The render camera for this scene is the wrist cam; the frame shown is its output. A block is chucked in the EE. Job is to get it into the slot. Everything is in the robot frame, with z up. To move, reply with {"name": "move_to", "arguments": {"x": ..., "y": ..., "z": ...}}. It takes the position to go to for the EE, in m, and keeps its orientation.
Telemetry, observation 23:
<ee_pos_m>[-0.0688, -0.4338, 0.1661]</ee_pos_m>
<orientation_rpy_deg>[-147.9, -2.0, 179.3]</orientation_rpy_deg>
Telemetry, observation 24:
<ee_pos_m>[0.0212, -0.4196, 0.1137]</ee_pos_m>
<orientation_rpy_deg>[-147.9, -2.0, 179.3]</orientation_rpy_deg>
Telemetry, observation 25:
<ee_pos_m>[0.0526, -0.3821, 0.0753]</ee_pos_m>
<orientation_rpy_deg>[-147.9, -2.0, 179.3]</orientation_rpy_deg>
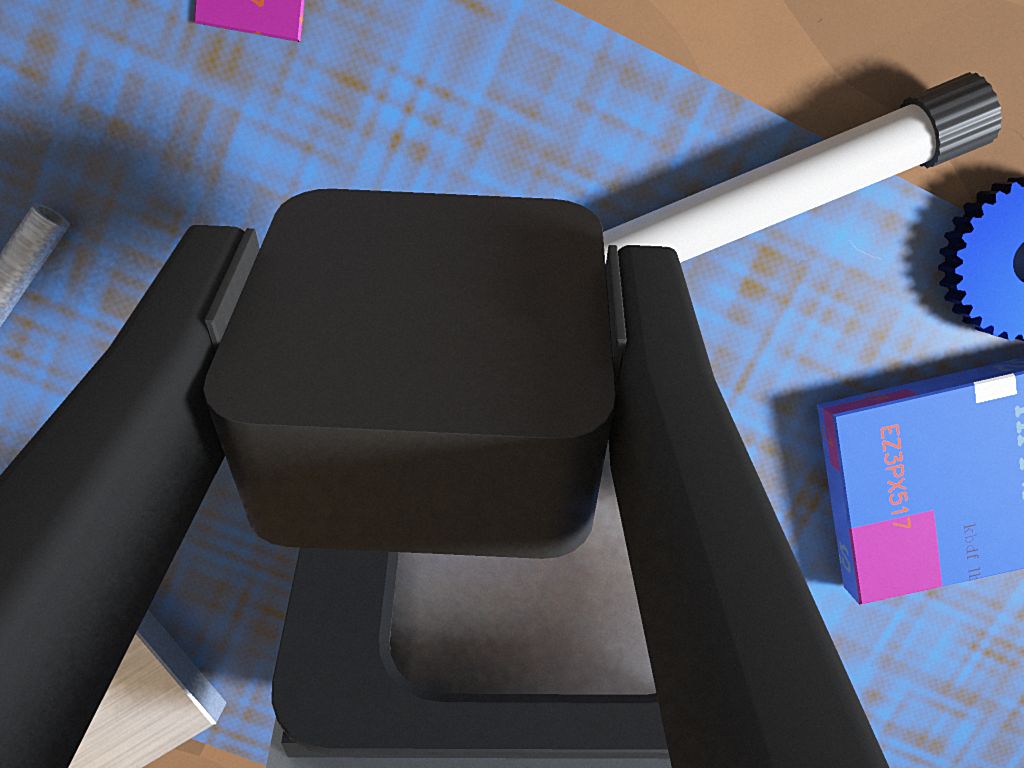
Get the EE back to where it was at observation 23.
{"name": "move_to", "arguments": {"x": -0.0688, "y": -0.4338, "z": 0.1661}}

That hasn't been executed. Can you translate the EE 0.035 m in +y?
{"name": "move_to", "arguments": {"x": 0.0526, "y": -0.3471, "z": 0.0753}}

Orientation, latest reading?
[-147.9, -2.0, 179.3]
